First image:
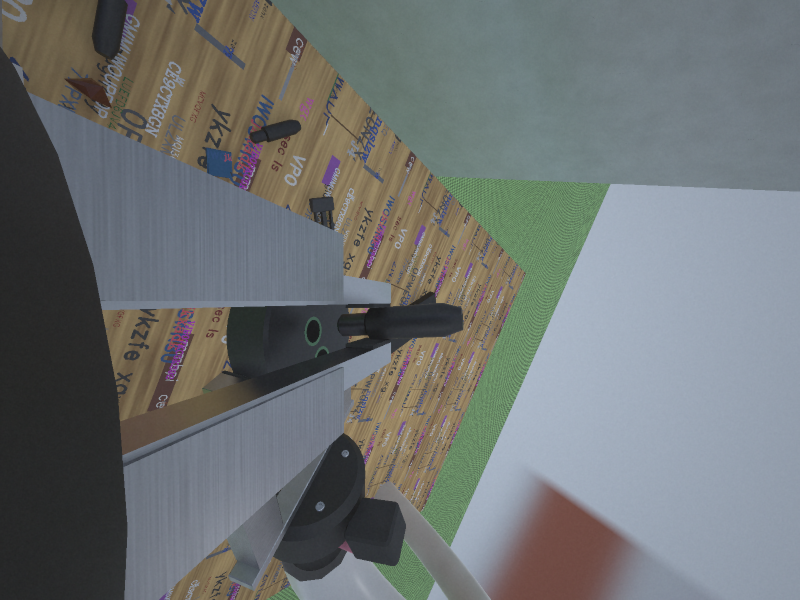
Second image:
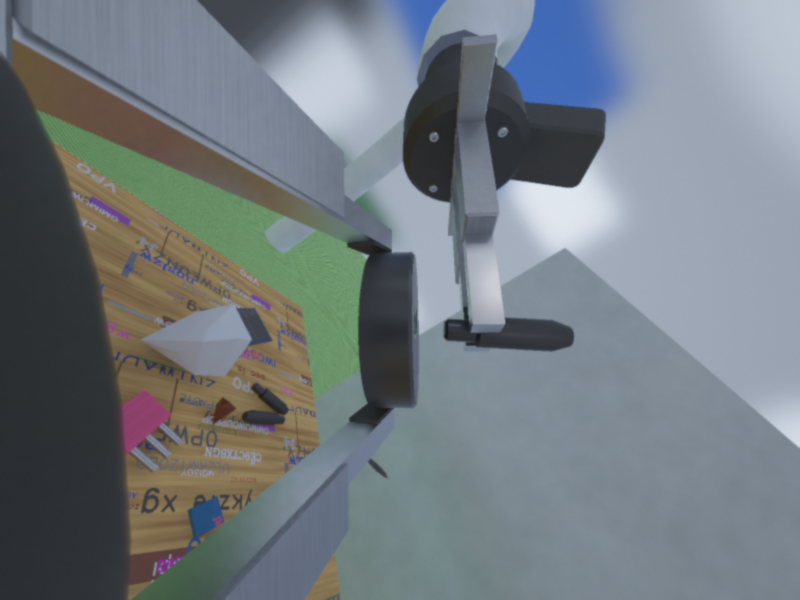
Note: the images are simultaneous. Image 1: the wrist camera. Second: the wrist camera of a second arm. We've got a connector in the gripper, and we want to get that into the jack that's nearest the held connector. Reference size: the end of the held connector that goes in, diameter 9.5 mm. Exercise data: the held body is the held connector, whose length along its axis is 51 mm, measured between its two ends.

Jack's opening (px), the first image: (313, 331)
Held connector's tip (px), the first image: (340, 325)
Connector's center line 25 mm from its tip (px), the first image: (397, 322)
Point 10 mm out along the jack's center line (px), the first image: (334, 331)
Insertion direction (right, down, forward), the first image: [-0.95, 0.00, 0.30]
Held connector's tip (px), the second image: (443, 329)
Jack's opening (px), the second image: (416, 320)
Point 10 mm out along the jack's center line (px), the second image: (440, 320)
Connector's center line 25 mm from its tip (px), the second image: (504, 333)
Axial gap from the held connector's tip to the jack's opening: 11.4 mm
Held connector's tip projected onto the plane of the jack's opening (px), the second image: (416, 329)
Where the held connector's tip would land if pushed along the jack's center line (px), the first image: (317, 324)

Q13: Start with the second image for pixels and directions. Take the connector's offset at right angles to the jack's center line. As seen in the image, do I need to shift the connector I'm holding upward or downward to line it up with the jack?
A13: upward

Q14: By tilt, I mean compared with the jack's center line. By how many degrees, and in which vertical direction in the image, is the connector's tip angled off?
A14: 3.6° up

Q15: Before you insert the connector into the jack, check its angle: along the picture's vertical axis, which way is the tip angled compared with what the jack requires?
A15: Up

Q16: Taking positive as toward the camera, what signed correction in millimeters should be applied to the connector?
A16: +1.2 mm

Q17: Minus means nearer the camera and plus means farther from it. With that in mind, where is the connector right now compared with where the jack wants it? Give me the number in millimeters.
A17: +1.2 mm

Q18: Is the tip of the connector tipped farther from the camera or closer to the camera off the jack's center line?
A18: Closer

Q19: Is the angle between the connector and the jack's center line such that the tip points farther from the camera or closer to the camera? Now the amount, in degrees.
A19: 2.9 deg closer

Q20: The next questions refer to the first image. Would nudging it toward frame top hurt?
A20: Yes

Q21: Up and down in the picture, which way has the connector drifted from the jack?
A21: Up

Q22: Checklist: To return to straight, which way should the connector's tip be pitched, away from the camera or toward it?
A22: The tip should be pitched 1.8° away from the camera.

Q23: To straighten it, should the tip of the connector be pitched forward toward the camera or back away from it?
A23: The tip should be pitched back away from the camera.
